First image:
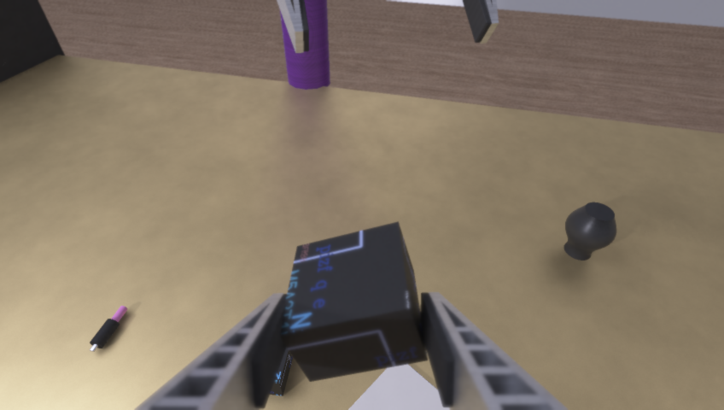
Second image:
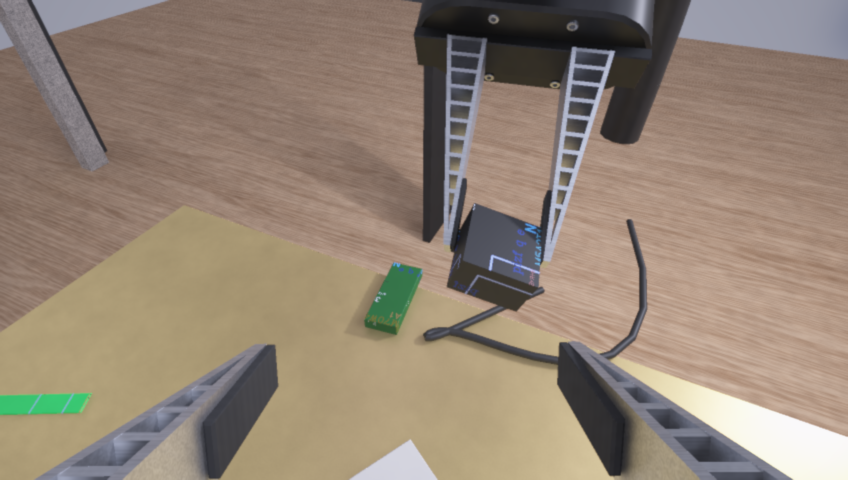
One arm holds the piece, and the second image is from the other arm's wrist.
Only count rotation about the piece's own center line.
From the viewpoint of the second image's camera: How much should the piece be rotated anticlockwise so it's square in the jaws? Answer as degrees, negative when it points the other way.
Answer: 16

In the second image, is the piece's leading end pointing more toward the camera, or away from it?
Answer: Toward
